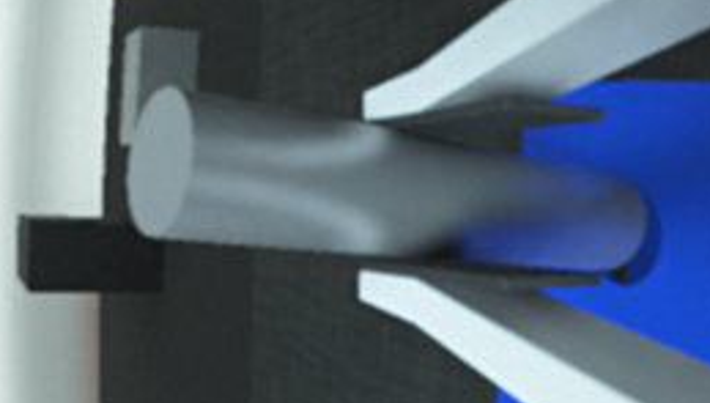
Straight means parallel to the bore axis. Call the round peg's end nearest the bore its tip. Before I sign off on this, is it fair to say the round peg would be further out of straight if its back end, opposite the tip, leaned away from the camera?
No

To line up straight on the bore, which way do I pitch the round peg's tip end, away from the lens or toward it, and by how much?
Toward the lens, 10°

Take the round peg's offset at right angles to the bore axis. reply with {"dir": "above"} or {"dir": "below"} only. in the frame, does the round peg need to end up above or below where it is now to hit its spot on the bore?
{"dir": "below"}

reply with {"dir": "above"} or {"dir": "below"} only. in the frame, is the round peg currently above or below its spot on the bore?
{"dir": "above"}

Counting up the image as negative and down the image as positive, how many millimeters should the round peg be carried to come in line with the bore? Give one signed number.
+3.3 mm

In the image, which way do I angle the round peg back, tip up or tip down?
Tip up

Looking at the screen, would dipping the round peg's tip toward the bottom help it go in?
No

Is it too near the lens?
No

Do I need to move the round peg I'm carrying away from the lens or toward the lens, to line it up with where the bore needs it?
I need to move it toward the lens.
